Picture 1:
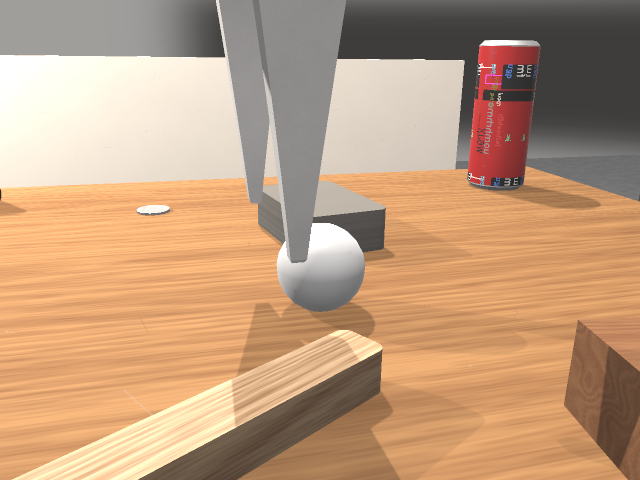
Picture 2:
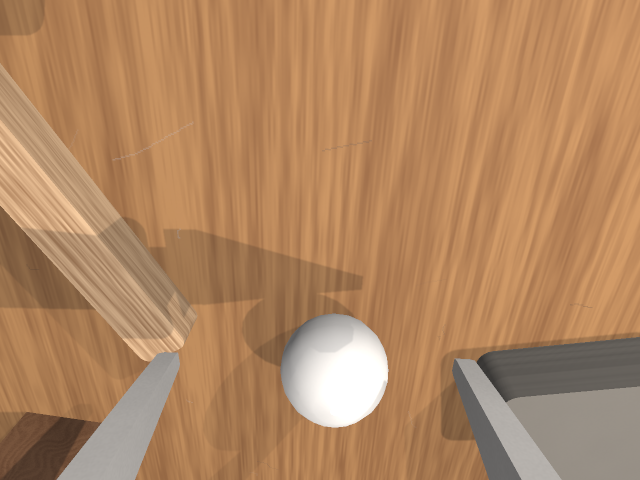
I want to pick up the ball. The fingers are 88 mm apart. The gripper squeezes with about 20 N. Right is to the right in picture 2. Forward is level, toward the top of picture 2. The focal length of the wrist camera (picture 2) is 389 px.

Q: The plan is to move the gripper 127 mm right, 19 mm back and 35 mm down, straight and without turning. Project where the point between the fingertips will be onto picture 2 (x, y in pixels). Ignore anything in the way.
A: [620, 340]

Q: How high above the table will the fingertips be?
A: 11 mm

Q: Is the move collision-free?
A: No.
